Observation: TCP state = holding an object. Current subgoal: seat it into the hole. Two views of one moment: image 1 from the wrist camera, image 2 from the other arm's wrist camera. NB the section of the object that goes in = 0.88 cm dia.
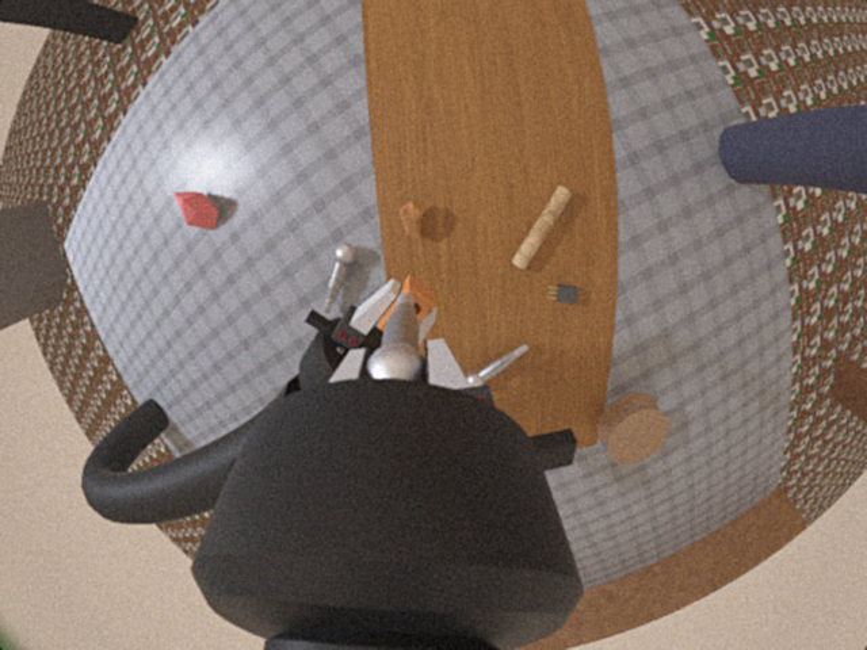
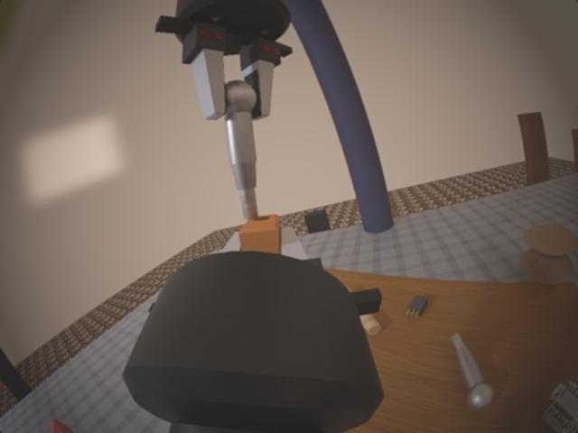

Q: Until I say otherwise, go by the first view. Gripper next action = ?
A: Shift the object 3.7 mm right and 6.1 mm away from the camera. Then slide it straight in.
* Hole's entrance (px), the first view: [412, 310]
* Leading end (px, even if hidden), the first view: [405, 299]
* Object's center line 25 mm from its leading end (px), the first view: [403, 320]
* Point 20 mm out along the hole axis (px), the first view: [411, 326]
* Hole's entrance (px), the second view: [261, 218]
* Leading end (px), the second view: [251, 217]
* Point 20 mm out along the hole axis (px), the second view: [257, 182]
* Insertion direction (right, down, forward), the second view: [0.10, 0.97, 0.22]
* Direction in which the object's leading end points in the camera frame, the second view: [0.11, 0.97, 0.24]
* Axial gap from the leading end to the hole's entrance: 0.5 mm
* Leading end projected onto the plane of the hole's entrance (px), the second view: [251, 218]
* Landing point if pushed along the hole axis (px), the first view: [405, 299]
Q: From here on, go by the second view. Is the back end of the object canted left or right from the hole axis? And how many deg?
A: 1 deg left
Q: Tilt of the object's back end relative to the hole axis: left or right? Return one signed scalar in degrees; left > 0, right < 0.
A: 1
